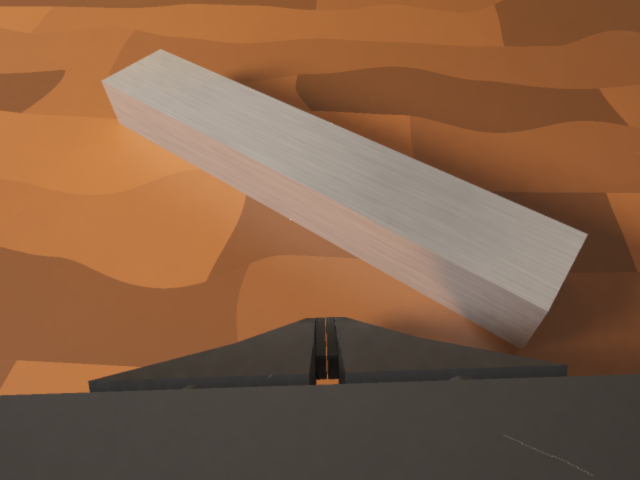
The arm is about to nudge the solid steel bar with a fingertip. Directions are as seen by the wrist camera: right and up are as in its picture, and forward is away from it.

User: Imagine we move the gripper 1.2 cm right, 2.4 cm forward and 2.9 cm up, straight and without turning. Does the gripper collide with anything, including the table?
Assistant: Yes.

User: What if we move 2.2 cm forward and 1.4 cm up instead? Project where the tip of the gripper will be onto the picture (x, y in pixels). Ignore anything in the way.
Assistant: [324, 269]
